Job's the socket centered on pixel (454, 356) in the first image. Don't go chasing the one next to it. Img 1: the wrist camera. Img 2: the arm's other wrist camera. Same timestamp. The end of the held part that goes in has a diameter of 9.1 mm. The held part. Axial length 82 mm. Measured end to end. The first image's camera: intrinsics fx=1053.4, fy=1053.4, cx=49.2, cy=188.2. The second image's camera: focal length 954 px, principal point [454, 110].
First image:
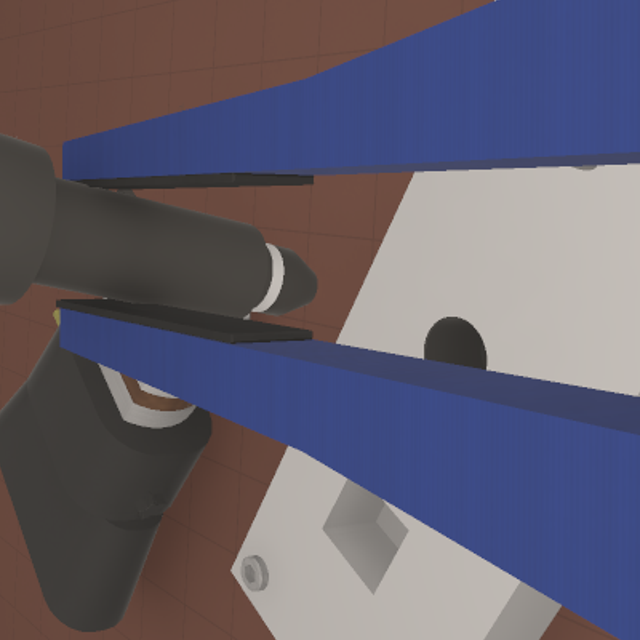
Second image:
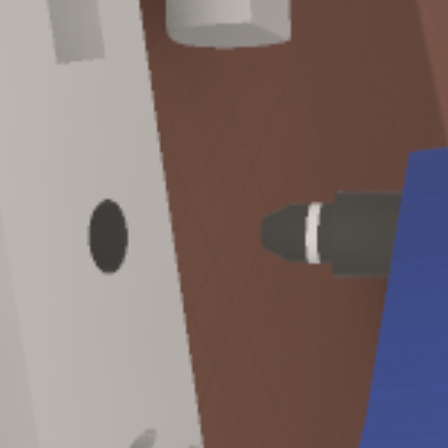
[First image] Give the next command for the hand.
Tilt the held part's tail end 10 degrees down in the image, pivoting on its tip. Shift the held part 9.7 mm down in the image and 6.9 mm toward the camera. Then push it straight in.
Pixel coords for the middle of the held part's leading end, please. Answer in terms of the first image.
[305, 287]
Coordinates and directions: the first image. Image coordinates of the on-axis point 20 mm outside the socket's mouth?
[341, 361]
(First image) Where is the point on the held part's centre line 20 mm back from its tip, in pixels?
[180, 259]
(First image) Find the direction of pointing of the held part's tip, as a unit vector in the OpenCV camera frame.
[0.89, 0.21, 0.40]
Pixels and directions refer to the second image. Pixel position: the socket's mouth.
[109, 236]
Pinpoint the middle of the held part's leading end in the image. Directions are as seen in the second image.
[264, 232]
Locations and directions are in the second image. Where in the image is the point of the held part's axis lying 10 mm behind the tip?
[328, 233]
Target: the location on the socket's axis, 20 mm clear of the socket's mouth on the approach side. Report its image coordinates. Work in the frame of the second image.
[238, 226]
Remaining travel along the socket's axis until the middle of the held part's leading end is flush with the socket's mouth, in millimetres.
19.2 mm
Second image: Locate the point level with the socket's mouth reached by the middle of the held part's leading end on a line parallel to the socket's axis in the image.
[149, 240]
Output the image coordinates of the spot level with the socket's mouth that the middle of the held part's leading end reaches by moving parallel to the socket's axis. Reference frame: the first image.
[410, 286]
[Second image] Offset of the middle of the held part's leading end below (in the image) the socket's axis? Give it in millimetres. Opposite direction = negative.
+1.1
